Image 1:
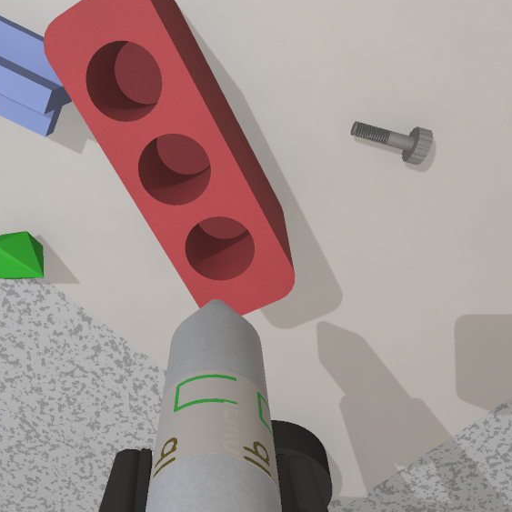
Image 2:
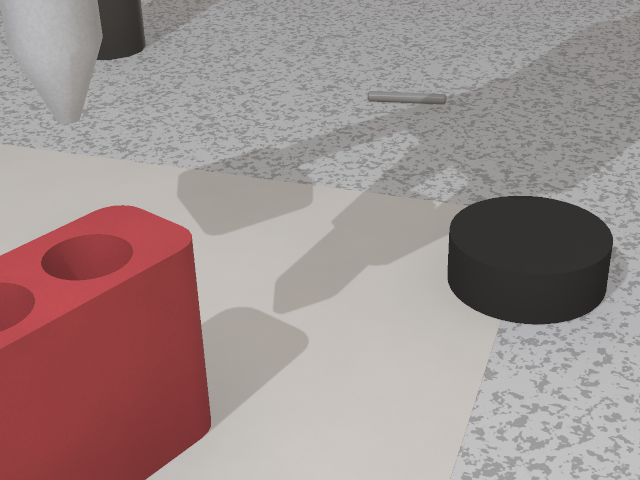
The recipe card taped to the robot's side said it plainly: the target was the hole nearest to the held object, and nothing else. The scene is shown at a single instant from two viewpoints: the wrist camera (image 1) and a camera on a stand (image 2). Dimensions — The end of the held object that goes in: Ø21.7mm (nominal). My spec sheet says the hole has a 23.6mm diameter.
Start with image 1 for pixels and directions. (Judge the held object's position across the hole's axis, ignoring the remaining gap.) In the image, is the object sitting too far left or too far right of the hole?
Right
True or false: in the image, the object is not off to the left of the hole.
True
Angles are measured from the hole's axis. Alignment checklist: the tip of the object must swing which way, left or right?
right
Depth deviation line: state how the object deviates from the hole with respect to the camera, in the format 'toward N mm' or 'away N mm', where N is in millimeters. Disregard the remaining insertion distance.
away 1.0 mm
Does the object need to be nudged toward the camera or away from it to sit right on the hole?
Toward it
